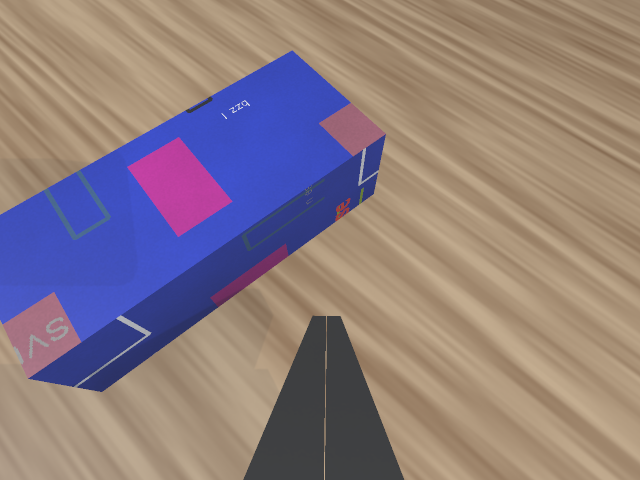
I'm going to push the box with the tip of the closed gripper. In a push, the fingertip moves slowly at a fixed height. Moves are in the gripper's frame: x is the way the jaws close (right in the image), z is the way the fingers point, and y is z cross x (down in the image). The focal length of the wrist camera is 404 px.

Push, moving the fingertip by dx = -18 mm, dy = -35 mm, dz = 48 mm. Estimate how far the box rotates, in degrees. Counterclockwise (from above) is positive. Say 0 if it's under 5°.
22

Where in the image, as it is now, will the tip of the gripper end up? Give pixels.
[274, 150]

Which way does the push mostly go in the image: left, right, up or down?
up

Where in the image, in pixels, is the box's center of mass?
[202, 211]

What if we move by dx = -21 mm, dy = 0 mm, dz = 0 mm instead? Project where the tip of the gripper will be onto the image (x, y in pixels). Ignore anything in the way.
[248, 325]

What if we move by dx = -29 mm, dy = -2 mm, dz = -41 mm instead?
[165, 469]

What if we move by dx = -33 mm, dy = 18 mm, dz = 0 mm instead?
[215, 374]
